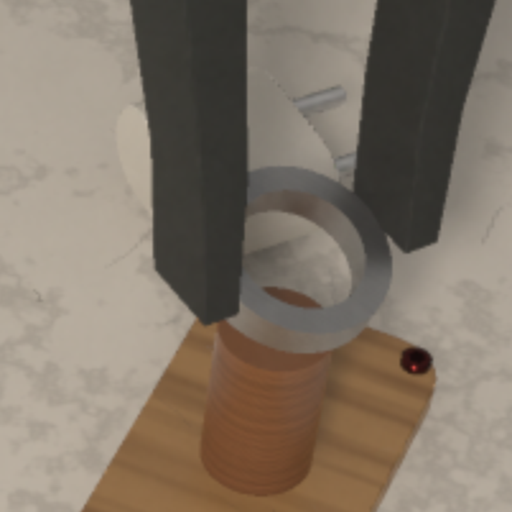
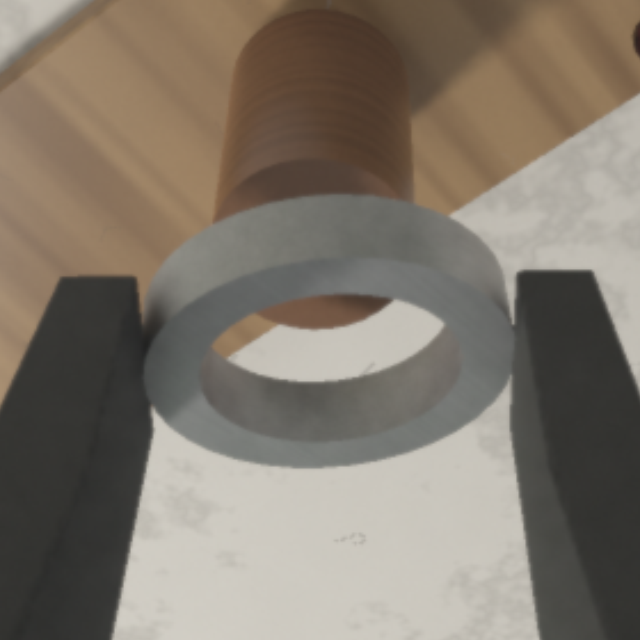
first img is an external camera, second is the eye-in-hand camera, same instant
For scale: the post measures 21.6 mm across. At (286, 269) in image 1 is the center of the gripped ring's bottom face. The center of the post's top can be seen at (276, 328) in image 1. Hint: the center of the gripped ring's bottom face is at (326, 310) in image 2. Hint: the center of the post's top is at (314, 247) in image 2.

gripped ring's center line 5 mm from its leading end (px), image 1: (296, 255)
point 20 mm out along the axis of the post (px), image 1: (288, 250)
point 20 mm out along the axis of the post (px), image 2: (309, 368)
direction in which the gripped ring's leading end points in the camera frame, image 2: [-0.10, -0.81, 0.58]
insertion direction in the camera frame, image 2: [-0.02, -0.60, 0.80]
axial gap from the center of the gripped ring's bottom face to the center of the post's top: 1.31 cm
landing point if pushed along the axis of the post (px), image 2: (328, 234)
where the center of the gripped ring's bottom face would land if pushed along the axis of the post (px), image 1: (278, 320)

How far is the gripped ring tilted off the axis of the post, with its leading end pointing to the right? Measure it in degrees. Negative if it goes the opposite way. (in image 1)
-14

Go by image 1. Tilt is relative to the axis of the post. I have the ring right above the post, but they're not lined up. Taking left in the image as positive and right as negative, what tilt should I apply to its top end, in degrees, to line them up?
14°

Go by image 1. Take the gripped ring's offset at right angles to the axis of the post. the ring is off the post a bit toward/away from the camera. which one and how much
away, 2.2 mm

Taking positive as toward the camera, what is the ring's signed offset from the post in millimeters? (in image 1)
-2.2 mm

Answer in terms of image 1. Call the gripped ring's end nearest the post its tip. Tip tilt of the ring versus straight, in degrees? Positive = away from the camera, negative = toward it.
+11°

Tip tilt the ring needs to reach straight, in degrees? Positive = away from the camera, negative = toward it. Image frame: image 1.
-11°
